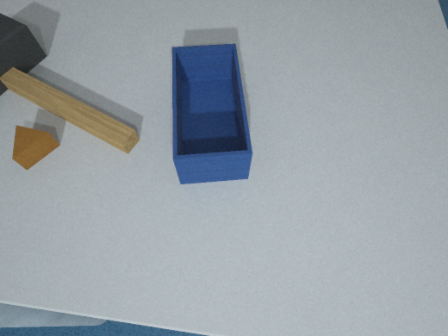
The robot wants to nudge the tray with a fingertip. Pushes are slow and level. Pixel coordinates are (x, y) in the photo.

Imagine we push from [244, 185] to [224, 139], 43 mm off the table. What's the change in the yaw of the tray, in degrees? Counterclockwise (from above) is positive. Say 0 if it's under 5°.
0
